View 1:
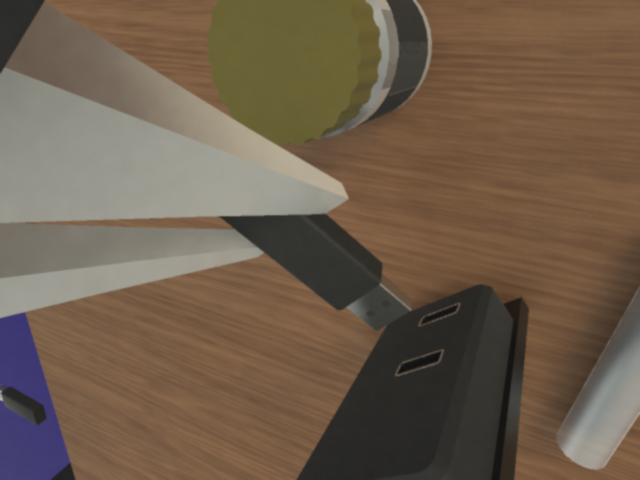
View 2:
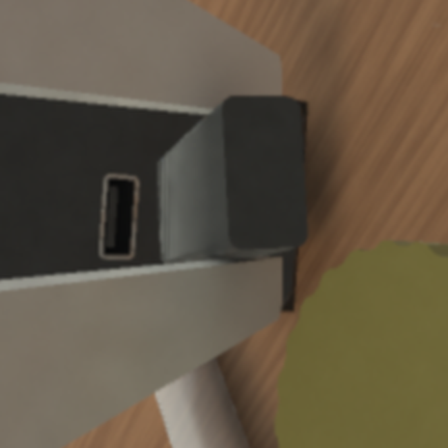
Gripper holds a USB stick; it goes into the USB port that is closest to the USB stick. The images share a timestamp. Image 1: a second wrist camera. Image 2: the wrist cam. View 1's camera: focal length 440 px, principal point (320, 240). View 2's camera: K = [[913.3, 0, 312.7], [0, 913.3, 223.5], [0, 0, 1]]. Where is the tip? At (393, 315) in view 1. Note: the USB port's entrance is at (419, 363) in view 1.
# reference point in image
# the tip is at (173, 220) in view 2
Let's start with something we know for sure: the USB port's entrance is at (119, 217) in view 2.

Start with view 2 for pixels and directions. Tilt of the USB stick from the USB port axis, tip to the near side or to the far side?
Far side
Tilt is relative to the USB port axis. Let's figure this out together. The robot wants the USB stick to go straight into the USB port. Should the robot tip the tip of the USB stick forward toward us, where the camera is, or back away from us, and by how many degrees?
Forward toward us, 19 degrees.
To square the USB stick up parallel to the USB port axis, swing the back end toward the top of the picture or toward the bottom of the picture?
Down
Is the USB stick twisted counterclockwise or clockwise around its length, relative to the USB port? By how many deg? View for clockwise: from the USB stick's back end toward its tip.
Counterclockwise, 5°
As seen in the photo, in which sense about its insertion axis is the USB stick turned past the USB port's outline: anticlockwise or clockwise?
anticlockwise
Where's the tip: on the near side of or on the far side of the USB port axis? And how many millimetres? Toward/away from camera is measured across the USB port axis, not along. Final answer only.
Far side, 2.7 mm
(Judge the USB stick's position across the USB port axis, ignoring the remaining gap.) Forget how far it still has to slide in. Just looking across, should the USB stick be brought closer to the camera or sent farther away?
closer
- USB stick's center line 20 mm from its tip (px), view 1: (337, 268)
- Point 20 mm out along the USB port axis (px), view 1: (376, 298)
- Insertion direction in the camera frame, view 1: [0.55, 0.83, 0.08]
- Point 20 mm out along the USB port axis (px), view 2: (180, 220)
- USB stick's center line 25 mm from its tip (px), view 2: (209, 201)
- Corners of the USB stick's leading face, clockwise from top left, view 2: (157, 180), (186, 180), (190, 259), (160, 260)
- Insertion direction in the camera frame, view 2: [-0.61, -0.03, 0.79]
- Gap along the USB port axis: 13.2 mm
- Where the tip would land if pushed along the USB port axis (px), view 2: (134, 217)
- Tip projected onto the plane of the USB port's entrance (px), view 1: (421, 356)
